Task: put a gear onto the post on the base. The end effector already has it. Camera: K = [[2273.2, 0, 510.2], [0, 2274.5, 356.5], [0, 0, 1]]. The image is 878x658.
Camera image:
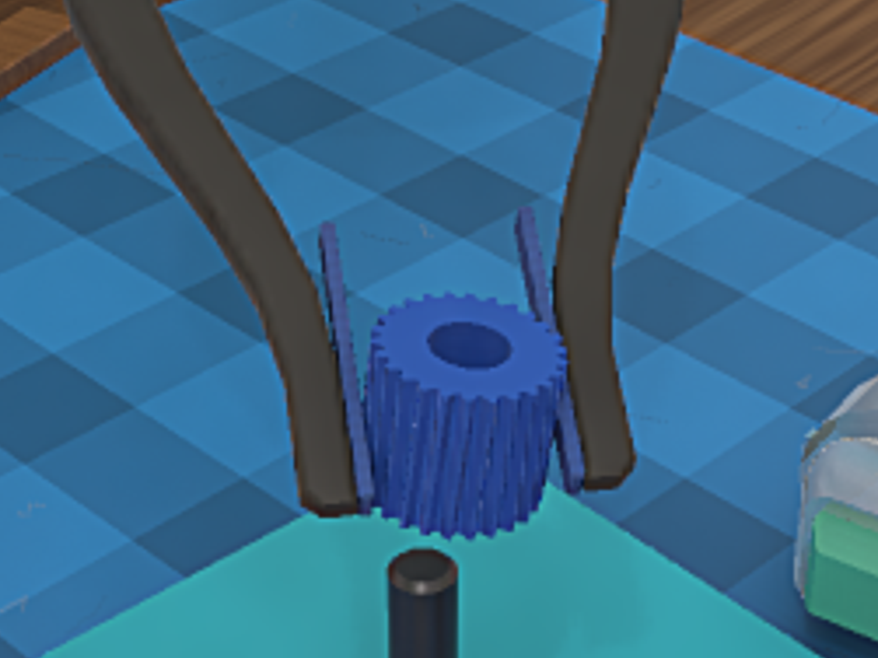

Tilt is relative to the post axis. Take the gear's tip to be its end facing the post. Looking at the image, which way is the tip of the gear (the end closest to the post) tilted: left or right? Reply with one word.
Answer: left

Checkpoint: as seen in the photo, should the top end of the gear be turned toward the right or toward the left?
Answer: left

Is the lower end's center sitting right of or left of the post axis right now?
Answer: right

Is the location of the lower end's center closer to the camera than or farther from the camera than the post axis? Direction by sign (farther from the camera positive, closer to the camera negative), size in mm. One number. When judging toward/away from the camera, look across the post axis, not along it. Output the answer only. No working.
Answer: 0.5

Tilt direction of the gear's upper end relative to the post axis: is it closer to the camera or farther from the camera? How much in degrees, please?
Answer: 1° farther
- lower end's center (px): [448, 481]
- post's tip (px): [422, 564]
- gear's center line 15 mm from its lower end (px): [464, 381]
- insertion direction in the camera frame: [-0.02, 0.83, 0.56]
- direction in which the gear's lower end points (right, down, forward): [-0.14, 0.83, 0.54]

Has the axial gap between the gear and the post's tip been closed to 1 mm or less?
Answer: no
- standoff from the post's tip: 12.9 mm
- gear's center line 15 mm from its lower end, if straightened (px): [449, 382]
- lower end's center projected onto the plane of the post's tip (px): [448, 562]
